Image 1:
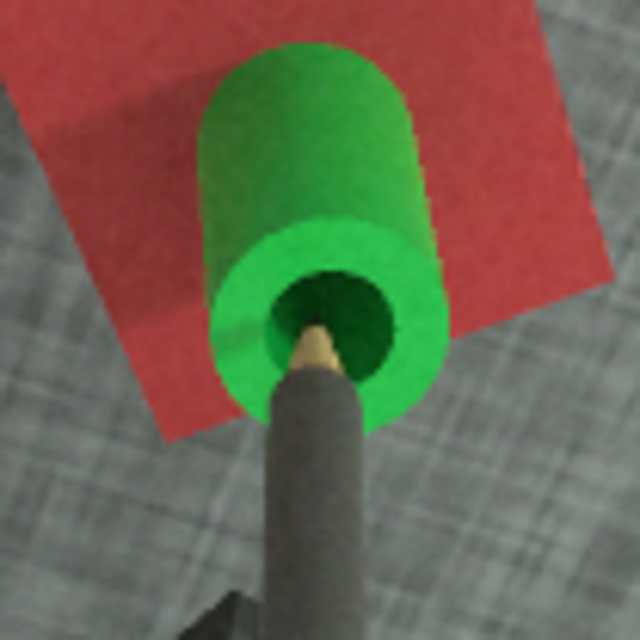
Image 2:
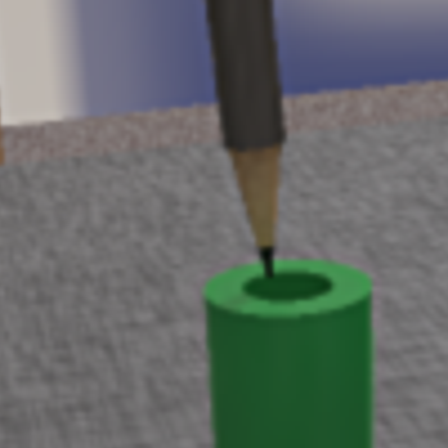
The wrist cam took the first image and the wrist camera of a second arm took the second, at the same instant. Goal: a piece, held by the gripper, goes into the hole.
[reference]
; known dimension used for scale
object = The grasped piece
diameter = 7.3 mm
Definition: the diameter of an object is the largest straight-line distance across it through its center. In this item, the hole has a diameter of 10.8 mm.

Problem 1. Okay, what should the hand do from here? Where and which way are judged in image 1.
Swing the piece's rear end 3° to the right and 2° further from the camera, pivoting on its leading end. Shift the piece 2 mm further from the camera. Then push it straight in.
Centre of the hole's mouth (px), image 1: [329, 331]
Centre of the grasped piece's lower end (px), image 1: [315, 317]
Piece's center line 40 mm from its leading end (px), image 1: [313, 565]
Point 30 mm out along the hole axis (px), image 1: [355, 522]
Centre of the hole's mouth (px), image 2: [287, 286]
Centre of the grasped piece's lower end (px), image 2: [269, 277]
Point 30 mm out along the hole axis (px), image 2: [279, 24]
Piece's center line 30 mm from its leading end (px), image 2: [240, 18]
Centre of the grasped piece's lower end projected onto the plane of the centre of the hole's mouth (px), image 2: [269, 284]
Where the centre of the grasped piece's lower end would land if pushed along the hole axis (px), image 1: [314, 311]
